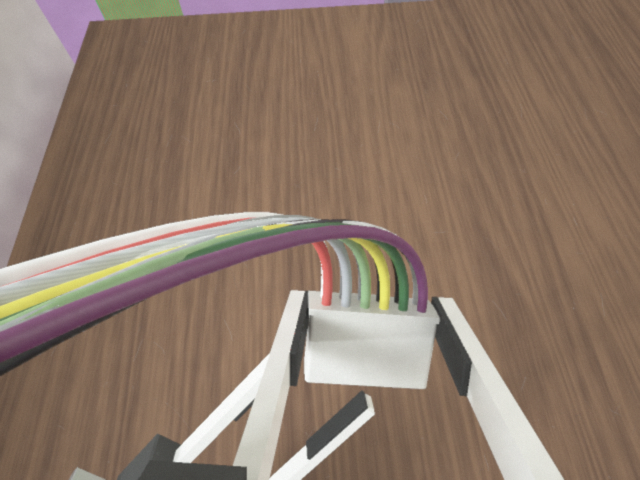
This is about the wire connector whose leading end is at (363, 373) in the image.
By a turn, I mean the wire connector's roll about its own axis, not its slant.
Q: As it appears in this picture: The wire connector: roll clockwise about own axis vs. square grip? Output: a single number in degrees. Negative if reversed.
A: -6

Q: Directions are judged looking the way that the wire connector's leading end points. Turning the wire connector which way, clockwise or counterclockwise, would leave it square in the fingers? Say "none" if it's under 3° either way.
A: clockwise

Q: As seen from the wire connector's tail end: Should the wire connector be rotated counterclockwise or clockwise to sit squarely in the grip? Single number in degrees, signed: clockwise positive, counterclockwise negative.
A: 6

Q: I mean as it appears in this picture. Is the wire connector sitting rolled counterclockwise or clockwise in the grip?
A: counterclockwise
